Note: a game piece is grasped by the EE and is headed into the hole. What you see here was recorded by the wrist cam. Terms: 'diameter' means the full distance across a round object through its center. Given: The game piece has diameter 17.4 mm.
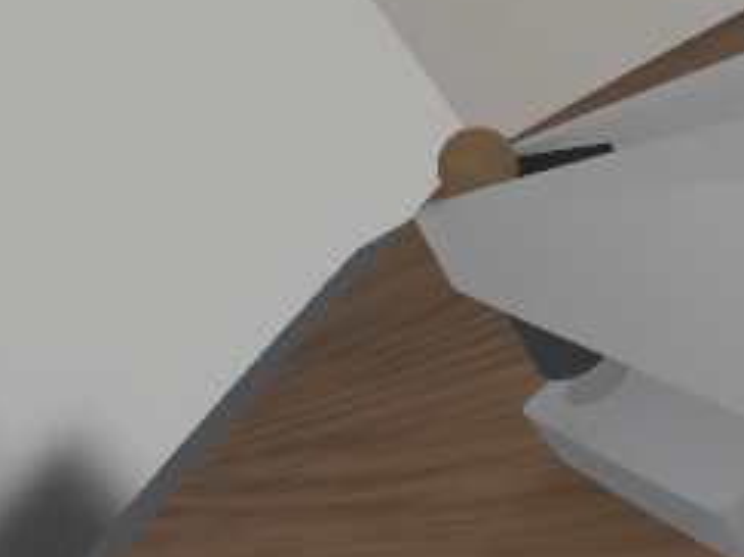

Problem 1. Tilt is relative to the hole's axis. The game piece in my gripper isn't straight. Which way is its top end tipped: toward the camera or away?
Toward the camera.
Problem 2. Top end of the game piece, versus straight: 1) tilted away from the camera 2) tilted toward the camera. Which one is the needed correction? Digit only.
1
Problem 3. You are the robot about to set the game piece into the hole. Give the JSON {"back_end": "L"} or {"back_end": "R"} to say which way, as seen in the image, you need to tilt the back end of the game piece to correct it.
{"back_end": "L"}
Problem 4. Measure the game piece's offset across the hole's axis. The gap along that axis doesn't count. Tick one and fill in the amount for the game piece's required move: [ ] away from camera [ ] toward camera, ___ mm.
Away from camera, 6.0 mm
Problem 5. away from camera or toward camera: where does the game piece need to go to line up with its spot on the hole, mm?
away from camera, 6.0 mm
